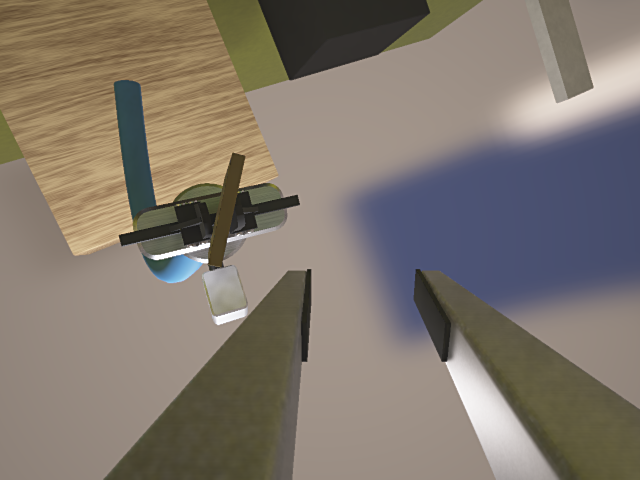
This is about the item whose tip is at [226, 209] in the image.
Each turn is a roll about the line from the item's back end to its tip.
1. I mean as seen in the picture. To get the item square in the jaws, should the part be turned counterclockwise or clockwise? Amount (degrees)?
26° counterclockwise
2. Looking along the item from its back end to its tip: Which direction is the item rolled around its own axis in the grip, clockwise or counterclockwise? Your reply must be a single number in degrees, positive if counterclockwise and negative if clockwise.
26
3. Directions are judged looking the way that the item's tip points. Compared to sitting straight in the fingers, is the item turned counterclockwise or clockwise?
counterclockwise
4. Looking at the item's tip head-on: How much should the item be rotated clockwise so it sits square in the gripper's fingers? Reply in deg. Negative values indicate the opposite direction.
-26
